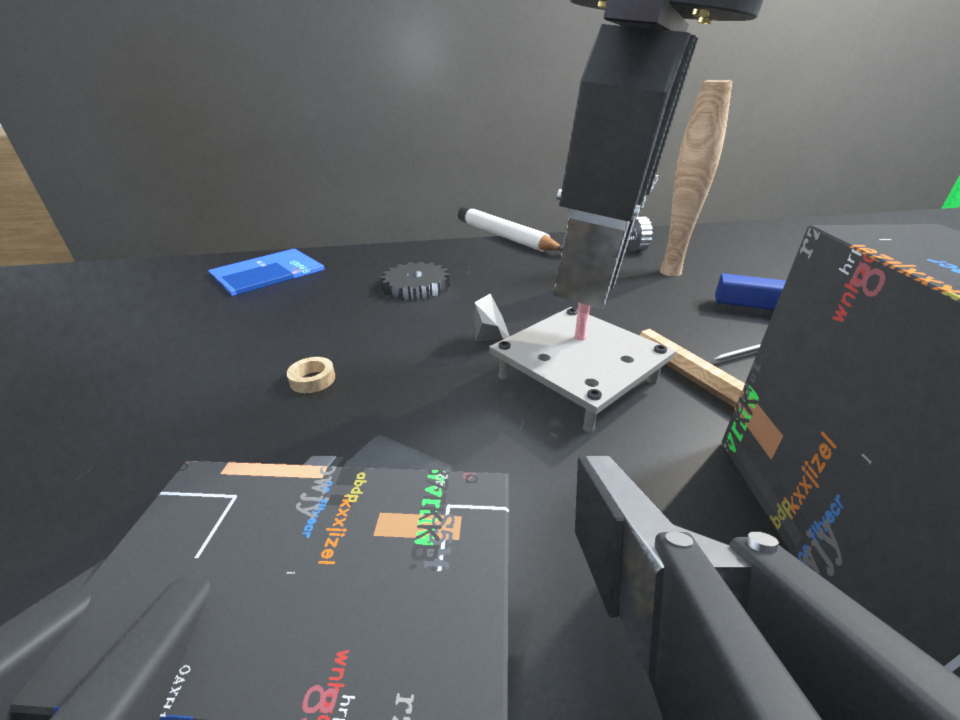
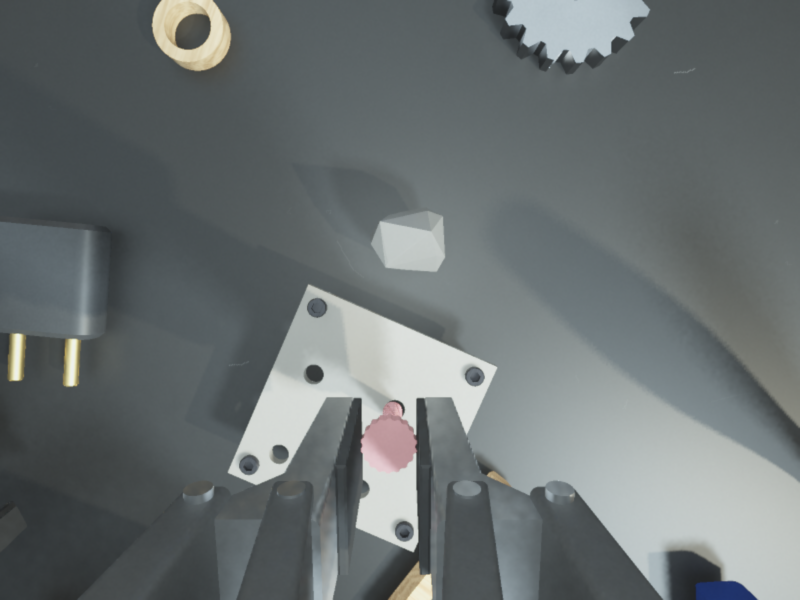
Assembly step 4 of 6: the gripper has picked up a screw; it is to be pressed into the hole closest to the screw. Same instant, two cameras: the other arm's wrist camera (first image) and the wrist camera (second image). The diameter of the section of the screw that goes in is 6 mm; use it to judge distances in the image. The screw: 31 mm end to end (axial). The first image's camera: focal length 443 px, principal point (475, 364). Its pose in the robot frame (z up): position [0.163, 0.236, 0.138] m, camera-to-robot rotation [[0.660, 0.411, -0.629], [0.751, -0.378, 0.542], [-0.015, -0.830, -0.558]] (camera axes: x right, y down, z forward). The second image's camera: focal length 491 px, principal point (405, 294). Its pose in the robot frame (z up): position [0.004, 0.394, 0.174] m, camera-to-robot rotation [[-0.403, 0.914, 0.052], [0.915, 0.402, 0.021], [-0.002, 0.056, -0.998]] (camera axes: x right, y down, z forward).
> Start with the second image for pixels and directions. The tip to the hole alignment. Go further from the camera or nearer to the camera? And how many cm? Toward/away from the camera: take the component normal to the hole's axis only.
0.03 cm nearer

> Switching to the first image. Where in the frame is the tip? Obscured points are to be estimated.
(579, 338)

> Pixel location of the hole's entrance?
(579, 337)

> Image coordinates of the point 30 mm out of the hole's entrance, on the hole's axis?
(587, 284)

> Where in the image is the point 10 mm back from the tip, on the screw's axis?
(582, 321)

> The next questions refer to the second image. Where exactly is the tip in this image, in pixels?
(392, 410)

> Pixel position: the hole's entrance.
(395, 409)

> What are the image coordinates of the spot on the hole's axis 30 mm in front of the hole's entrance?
(392, 443)

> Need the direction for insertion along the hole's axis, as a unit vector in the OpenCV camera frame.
[0.00, -0.06, 1.00]

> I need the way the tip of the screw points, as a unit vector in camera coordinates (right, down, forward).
[0.00, -0.06, 1.00]

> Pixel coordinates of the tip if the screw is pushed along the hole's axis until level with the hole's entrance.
(392, 410)

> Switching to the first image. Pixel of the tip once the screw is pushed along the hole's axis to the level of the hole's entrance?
(579, 338)
